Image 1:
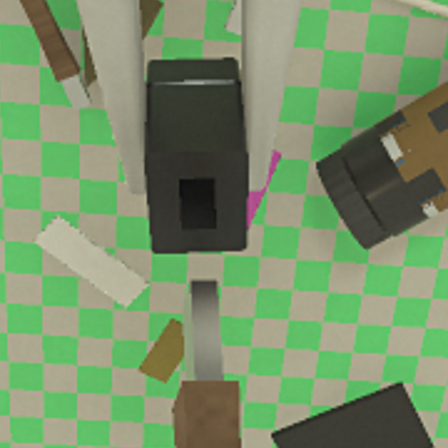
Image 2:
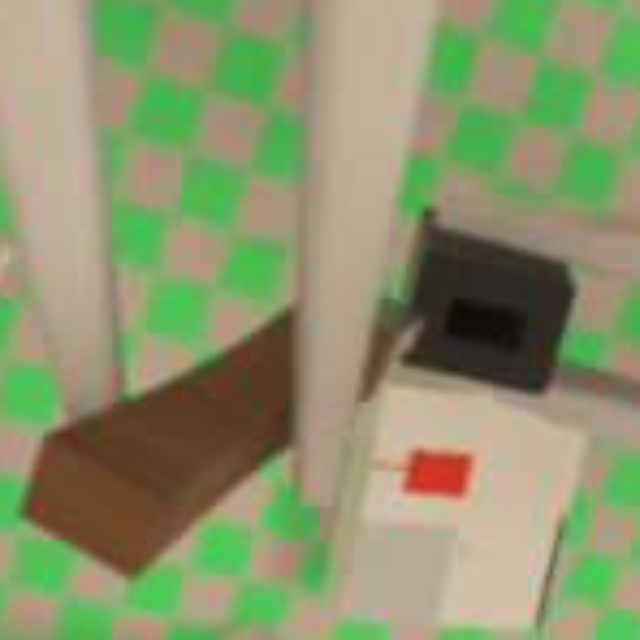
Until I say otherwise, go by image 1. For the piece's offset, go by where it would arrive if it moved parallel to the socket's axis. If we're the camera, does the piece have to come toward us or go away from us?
toward us
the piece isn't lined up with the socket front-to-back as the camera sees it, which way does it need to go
forward, toward the camera
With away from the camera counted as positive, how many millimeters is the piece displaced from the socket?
11 mm
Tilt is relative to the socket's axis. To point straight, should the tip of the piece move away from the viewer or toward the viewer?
away
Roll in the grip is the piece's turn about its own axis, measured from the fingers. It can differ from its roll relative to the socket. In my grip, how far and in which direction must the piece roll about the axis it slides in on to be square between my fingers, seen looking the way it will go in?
23.2° counterclockwise
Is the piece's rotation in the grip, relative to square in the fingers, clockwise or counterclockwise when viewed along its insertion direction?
Clockwise
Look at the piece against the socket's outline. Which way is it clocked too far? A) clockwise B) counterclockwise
A
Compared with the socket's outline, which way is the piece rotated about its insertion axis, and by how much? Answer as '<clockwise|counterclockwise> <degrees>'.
clockwise 9.6
